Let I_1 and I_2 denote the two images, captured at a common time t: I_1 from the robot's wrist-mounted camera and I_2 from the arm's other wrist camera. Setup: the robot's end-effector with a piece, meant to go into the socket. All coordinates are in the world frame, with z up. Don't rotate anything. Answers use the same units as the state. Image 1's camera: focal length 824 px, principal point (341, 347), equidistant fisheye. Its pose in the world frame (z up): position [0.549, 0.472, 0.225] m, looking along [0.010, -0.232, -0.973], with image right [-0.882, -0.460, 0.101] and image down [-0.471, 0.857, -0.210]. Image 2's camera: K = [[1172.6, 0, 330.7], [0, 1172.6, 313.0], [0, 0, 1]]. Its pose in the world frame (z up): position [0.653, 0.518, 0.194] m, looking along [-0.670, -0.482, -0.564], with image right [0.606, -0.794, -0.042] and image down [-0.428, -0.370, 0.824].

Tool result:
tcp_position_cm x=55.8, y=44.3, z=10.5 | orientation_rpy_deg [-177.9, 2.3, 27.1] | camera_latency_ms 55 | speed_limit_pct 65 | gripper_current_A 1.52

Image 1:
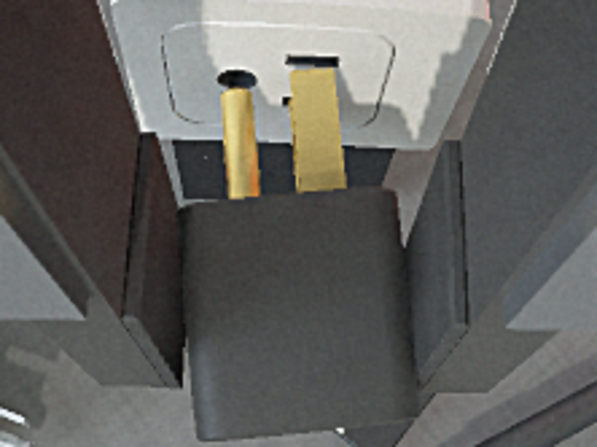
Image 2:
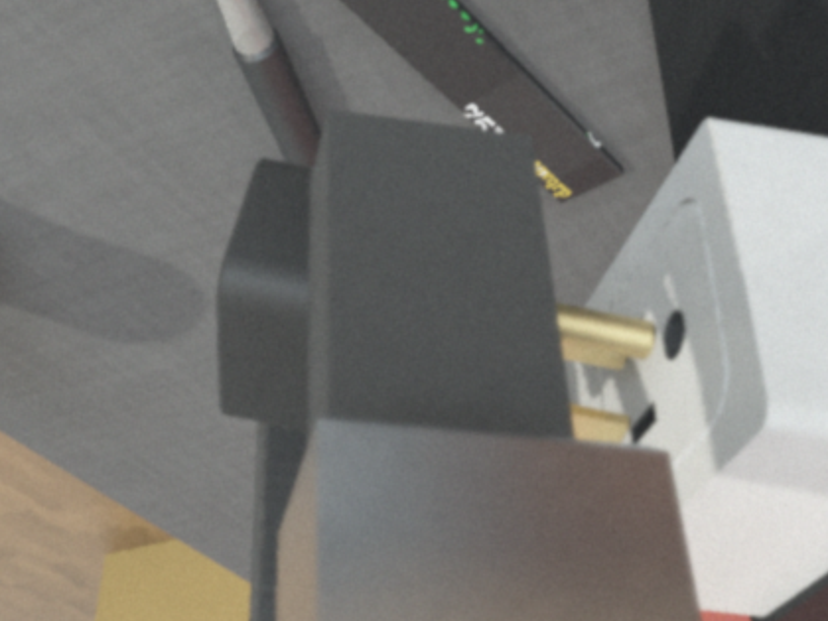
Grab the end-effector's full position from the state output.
x=55.8, y=44.3, z=10.5
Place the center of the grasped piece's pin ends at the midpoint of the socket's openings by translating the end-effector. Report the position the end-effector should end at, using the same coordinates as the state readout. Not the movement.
x=55.9, y=44.1, z=10.3
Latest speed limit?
65%
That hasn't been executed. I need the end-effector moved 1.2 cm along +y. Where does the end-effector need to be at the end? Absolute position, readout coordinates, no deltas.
x=55.8, y=45.5, z=10.5
